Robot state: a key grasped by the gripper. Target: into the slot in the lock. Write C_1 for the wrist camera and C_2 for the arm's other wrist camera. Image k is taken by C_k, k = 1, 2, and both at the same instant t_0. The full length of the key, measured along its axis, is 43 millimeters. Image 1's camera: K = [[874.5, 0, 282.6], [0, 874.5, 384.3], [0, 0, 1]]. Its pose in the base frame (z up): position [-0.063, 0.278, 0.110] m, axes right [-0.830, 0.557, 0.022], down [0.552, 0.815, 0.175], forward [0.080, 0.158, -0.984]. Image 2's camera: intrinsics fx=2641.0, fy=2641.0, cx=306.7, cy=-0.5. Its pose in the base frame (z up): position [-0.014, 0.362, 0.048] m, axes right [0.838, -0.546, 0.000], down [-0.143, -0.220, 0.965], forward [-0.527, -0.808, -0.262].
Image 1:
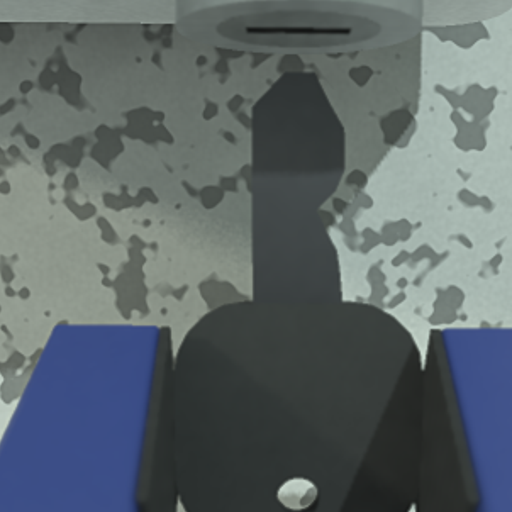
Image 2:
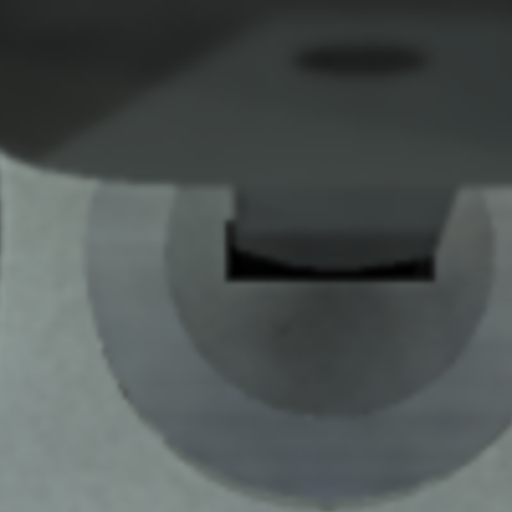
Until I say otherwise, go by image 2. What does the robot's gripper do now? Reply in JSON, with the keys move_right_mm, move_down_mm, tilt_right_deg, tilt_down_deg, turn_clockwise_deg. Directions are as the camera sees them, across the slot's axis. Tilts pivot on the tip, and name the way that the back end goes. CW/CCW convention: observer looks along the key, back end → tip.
{"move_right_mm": 0.1, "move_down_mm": -0.3, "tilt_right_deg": 0, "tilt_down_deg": 0, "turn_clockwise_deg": 0}
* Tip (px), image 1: (299, 73)
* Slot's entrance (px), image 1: (298, 30)
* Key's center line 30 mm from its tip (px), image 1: (297, 406)
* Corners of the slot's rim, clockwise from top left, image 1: (245, 26), (352, 27), (349, 34), (246, 33)
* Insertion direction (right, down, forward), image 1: [0.01, -0.98, -0.18]
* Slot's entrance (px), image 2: (330, 251)
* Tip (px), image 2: (330, 244)
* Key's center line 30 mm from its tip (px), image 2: (352, 79)
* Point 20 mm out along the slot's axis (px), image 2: (345, 158)
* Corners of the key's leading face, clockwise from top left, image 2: (300, 221), (360, 221), (360, 267), (300, 267)
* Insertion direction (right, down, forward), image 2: [-0.02, 0.26, 0.96]
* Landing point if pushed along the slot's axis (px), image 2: (327, 258)
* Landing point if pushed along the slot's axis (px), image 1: (299, 29)
